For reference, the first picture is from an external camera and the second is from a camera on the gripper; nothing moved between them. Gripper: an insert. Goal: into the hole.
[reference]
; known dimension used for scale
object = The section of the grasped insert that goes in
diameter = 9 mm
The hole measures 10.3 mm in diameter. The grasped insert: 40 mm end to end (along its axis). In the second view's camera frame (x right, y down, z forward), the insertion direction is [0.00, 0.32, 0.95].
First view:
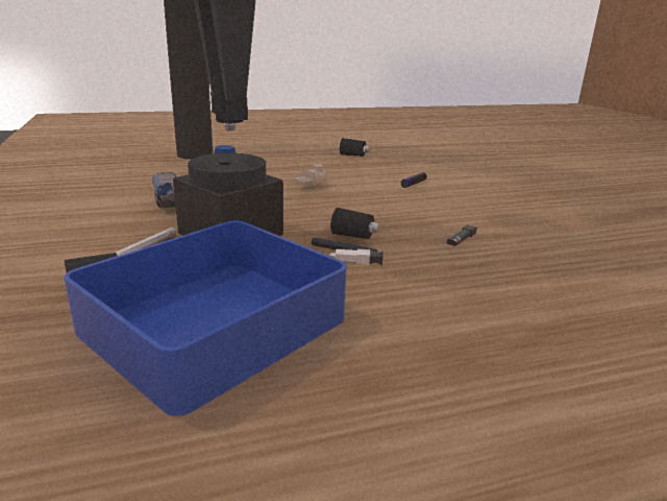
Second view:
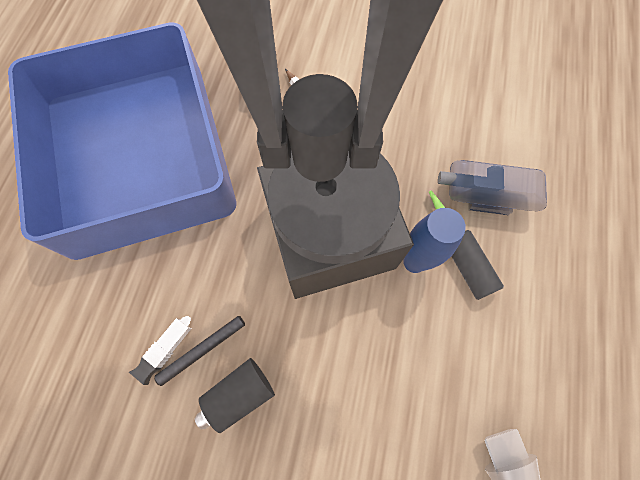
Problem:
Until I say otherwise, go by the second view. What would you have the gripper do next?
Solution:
Move the insert 2.9 mm to the right and 4.6 mm further from the camera. Then push it straight in.
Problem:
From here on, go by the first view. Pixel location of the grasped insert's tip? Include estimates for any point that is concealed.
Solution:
[230, 130]
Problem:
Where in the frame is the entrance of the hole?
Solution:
[225, 163]
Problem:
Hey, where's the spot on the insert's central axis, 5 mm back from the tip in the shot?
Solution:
[229, 123]
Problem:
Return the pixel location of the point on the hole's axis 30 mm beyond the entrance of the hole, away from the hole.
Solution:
[223, 126]
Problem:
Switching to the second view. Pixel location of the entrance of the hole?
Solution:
[326, 186]
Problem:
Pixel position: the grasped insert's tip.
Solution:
[319, 166]
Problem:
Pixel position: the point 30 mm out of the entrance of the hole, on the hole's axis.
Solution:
[327, 153]
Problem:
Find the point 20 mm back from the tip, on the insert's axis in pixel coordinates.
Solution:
[319, 139]
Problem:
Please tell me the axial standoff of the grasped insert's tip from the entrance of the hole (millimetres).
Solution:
27.0
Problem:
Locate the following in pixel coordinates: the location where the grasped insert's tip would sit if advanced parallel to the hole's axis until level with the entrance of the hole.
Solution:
[319, 194]
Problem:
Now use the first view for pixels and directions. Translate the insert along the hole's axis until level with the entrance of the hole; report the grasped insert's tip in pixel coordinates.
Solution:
[231, 163]
